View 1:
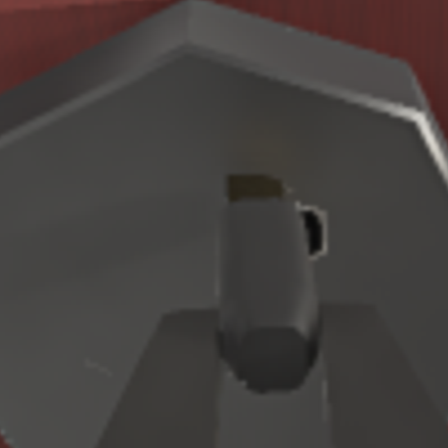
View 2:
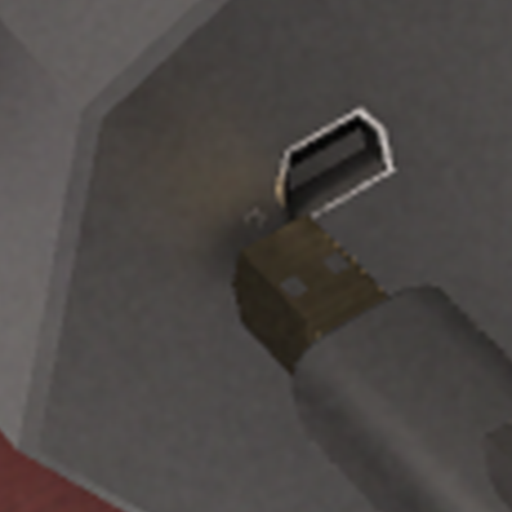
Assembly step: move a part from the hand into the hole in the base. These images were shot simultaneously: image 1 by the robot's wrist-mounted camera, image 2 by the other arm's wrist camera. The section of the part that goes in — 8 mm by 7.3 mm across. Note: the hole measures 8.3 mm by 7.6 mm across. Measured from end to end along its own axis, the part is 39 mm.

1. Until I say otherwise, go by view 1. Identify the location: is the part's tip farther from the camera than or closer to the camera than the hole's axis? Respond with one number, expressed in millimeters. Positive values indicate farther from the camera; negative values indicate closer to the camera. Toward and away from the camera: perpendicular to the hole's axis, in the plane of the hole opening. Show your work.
View 1: leading end at x=255, y=200, hole at x=294, y=234
View 2: leading end at x=279, y=262, hole at x=332, y=165
Let g be the gap along the axis, d the offset away from view 1's camera, and s the offset to the right in view 1
s ≈ -5.0 mm
In view 1 it looks -4.9 mm out along the axis: 0.47 g + 0.88 d + 0.02 s = -4.9
In view 2 it looks 2.8 mm out along the axis: 0.8 g + 0.21 d - 0.56 s = 2.8
Solving: g = 1.7 mm, d = -6.3 mm
So: -6.3
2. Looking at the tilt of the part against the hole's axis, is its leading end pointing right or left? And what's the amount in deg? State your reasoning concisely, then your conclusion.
Leading end at x=255, y=200
30 mm back along its center line: x=268, y=318
If it were straight, that would be at x=258, y=319
The difference has a component of 10.1 px right
At about 8.75 px/mm, that's 10.1 / 8.75 = 1.2 mm
Its back end leans asin(1.2 / 30) = 2° that way, so its leading end points left
So: left, 2°
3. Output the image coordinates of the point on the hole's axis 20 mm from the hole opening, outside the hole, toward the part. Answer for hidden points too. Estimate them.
x=300, y=311
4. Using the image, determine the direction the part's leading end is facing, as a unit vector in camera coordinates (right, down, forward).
[-0.05, -0.54, 0.84]
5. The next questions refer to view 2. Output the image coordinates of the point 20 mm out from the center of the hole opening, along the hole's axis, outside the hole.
x=489, y=329
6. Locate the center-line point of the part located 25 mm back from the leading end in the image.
x=474, y=466
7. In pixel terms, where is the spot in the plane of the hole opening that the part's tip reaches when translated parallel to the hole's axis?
x=267, y=249
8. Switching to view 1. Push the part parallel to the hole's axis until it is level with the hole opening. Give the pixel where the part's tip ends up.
x=254, y=195
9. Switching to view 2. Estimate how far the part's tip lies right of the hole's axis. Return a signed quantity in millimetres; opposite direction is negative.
-7.6
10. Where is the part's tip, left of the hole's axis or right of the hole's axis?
left
